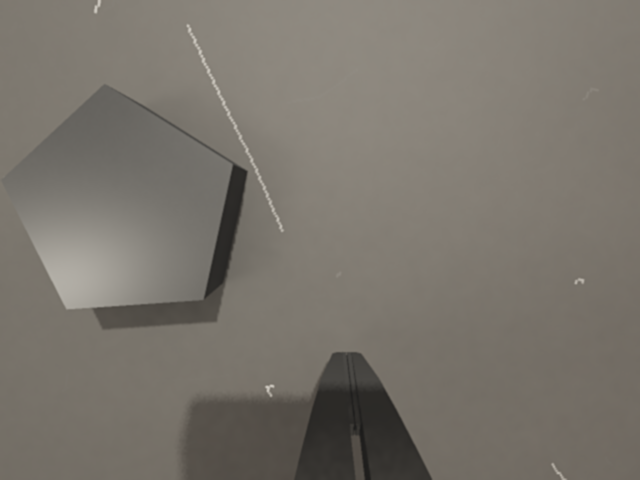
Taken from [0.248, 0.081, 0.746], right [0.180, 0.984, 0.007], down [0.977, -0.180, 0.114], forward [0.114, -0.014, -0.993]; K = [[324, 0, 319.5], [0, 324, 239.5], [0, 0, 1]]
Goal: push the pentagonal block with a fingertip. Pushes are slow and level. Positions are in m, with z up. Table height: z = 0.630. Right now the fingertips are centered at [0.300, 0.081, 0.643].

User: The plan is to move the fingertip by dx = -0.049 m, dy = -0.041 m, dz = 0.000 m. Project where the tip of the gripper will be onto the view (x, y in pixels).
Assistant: [194, 235]

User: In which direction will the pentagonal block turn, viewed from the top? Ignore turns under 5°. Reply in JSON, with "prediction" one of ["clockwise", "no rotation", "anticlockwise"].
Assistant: {"prediction": "no rotation"}

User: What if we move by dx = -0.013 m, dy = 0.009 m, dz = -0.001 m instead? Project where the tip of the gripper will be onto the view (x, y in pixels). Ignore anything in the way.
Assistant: [365, 314]
